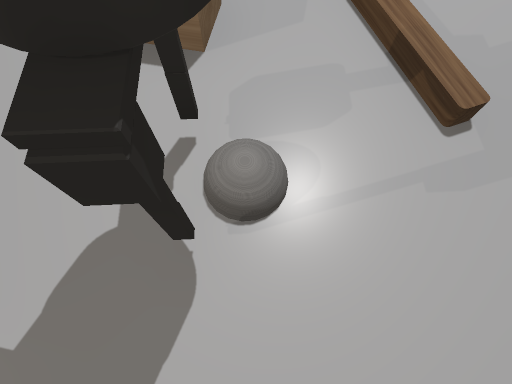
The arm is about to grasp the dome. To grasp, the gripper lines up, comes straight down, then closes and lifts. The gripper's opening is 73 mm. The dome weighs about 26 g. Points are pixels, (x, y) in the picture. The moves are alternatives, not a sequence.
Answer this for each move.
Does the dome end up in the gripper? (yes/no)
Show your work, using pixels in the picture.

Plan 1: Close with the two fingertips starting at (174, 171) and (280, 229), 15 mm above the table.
Way in: clear.
The fingers overlap it by 7 mm from their tips.
They only catch its edge, so the first finger pushes it aside.
Answer: no

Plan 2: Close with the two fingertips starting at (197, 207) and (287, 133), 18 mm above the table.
Way in: clear.
The fingers overlap it by 10 mm from their tips.
They meet a corner or a slope.
That's too steep for friction to hold.
Answer: no
